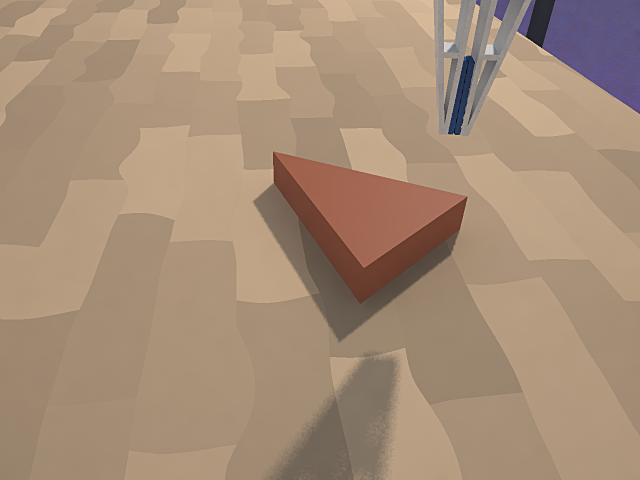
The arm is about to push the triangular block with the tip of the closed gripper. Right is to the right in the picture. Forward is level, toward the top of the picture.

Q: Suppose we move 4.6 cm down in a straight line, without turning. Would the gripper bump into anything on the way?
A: Yes
